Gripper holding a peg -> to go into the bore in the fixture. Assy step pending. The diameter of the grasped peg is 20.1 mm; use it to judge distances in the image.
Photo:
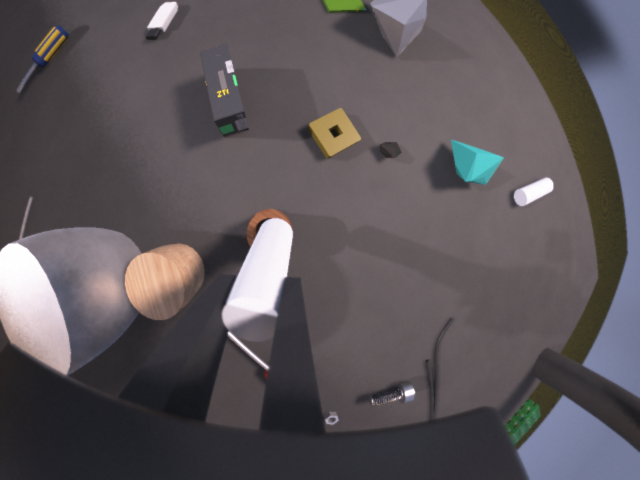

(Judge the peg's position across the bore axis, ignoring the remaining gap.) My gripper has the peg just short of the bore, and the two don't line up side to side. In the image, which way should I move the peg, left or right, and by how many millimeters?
Left, 4 mm
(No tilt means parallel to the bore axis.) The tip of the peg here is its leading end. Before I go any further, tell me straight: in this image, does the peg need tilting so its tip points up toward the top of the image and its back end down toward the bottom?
No
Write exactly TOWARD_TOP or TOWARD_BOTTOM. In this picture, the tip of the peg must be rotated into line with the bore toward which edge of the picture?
TOWARD_BOTTOM
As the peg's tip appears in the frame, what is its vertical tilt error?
Tip tilted up
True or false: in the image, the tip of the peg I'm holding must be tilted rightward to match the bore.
False
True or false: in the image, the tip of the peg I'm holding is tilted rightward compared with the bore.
True
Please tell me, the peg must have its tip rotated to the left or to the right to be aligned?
To the left.
